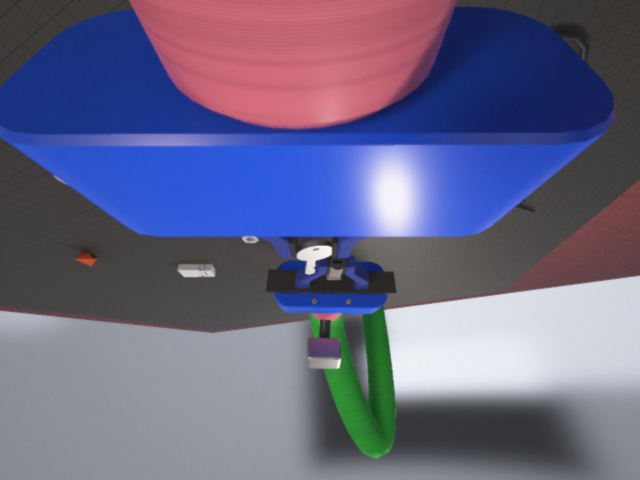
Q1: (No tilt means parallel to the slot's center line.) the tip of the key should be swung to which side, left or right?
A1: right
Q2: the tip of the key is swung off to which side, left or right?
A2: left
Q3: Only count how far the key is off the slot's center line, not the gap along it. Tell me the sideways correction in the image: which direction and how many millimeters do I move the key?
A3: Right, 19.6 mm
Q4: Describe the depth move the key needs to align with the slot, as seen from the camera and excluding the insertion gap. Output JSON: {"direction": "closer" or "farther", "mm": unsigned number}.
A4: {"direction": "farther", "mm": 15.4}
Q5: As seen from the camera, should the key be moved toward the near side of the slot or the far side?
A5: far
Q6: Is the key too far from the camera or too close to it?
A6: Too close to the camera, by 15.4 mm.
